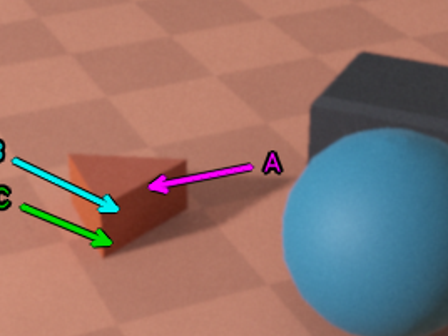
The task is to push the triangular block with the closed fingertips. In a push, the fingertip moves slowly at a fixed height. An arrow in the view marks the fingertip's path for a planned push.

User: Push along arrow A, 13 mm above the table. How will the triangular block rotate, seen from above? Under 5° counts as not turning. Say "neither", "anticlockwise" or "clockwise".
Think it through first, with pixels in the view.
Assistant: The push goes from (250, 167) to (151, 186).
In the view, it goes mostly left.
The center of mass is at (119, 197). Projected to the push's height, it's at (119, 192).
The push's line passes through the center of mass.
Pushing left, through the center of mass, slides it with almost no turn.
Answer: neither
